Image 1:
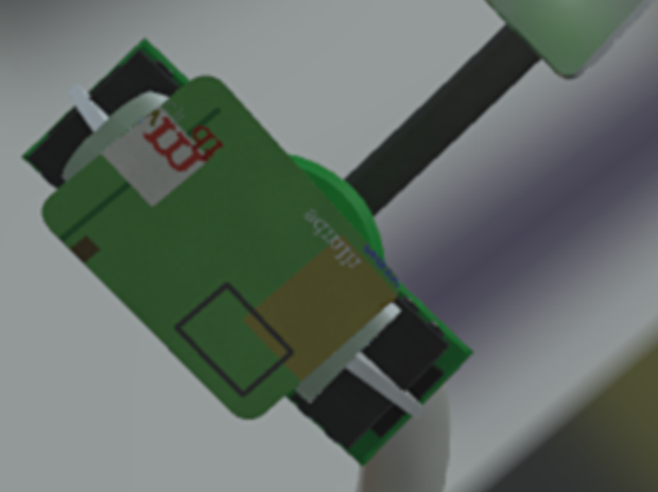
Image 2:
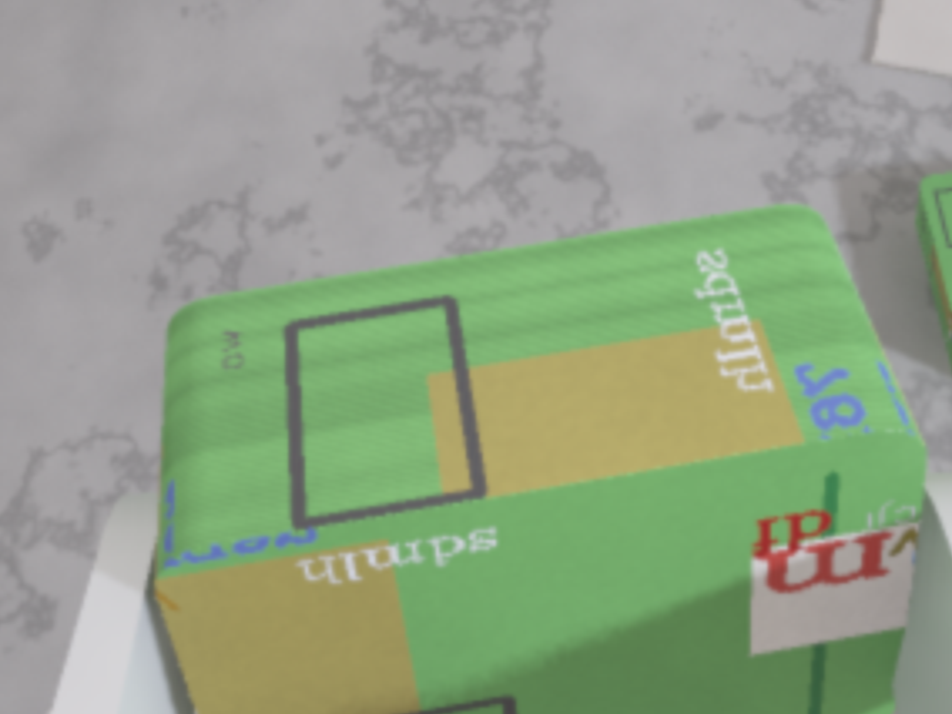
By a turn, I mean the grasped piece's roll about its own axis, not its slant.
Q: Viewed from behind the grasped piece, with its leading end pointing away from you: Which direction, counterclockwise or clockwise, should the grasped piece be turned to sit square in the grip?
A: clockwise
